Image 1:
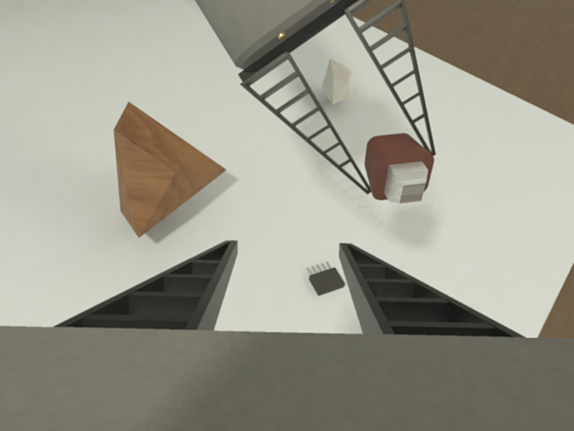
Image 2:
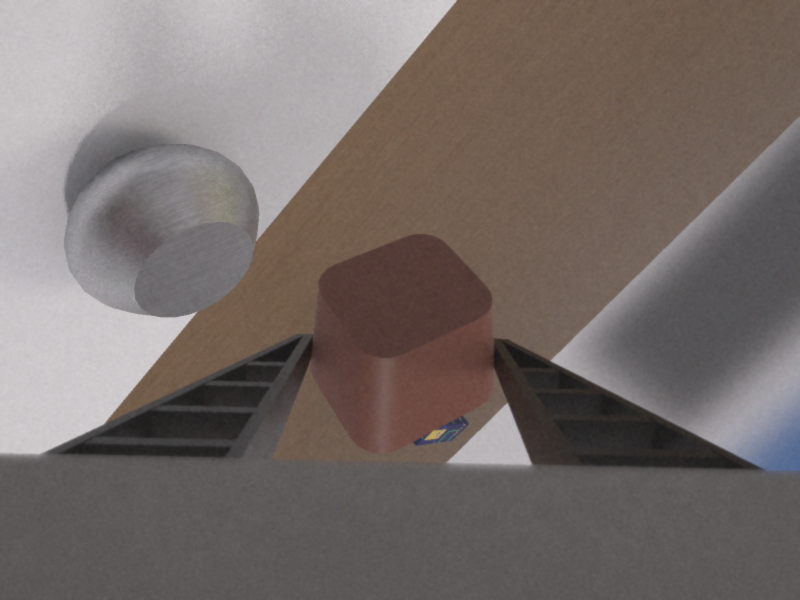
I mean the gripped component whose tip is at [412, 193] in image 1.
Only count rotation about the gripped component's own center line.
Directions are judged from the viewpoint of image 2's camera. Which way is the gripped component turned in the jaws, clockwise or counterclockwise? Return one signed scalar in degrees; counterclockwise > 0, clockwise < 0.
32

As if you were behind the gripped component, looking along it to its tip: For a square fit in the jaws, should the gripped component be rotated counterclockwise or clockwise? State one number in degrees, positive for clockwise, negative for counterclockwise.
32

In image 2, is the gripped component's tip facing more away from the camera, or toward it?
Away

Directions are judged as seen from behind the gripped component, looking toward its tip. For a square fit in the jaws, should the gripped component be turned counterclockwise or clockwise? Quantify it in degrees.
32 deg clockwise
